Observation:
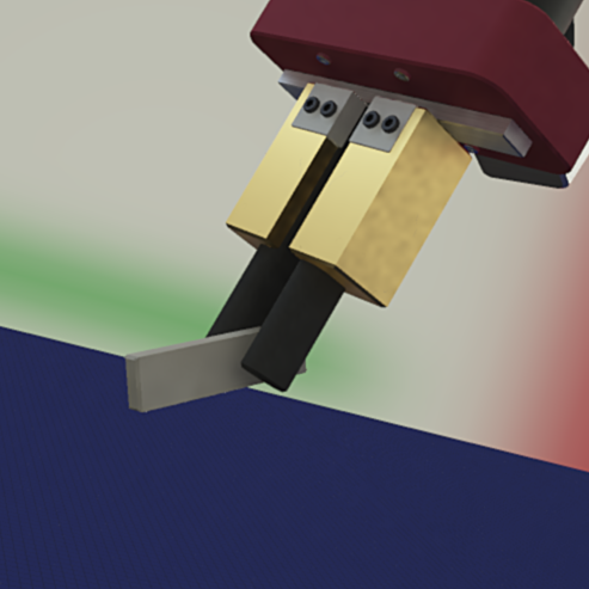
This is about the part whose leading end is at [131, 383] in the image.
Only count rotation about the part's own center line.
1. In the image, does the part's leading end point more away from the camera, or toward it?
toward
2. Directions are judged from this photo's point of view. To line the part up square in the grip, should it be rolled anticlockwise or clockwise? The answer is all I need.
clockwise
